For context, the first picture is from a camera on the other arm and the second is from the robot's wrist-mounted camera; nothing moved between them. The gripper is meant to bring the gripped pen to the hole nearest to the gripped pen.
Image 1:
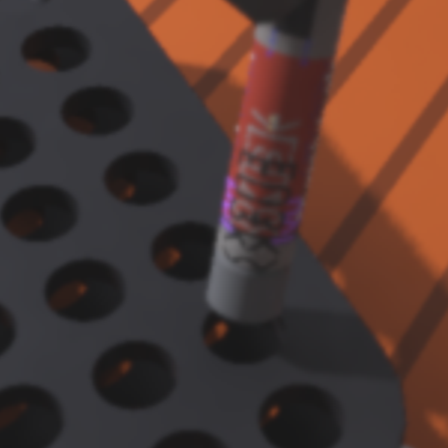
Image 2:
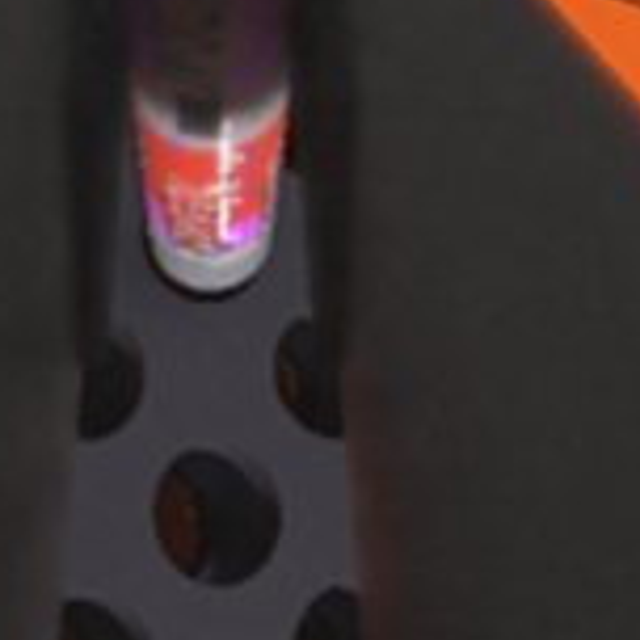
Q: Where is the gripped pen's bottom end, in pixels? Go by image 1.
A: [243, 307]

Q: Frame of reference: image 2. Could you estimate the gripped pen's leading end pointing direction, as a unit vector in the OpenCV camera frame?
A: [0.00, 0.40, 0.92]

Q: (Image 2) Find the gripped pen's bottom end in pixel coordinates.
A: [210, 232]

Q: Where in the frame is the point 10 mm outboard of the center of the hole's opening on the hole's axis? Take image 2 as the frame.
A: [248, 209]

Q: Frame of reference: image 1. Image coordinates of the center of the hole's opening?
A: [243, 331]

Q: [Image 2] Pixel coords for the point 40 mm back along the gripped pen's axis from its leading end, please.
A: [210, 56]

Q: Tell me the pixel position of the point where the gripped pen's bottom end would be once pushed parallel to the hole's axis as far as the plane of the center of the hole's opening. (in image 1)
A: [242, 325]

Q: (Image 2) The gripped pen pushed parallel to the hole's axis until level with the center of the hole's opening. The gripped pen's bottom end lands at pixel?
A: [194, 243]

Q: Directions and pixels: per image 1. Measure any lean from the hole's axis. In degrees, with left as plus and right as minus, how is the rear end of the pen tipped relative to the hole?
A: -7°

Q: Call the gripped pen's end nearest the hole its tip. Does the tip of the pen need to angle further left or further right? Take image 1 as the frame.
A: Further right

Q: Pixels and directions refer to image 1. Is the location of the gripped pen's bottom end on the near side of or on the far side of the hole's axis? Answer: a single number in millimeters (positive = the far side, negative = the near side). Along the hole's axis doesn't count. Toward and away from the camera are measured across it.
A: 0.9

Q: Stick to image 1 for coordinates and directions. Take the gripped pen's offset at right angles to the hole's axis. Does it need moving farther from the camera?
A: No.

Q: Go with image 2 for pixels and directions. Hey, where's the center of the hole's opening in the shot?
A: [203, 238]

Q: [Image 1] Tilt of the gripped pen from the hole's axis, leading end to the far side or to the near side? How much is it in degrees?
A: near side, 20°

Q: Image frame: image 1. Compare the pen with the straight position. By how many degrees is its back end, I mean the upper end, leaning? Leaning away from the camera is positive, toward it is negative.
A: +20°

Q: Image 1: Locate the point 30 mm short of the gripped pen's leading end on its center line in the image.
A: [286, 95]

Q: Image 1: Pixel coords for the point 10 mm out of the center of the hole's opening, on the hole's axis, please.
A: [246, 282]
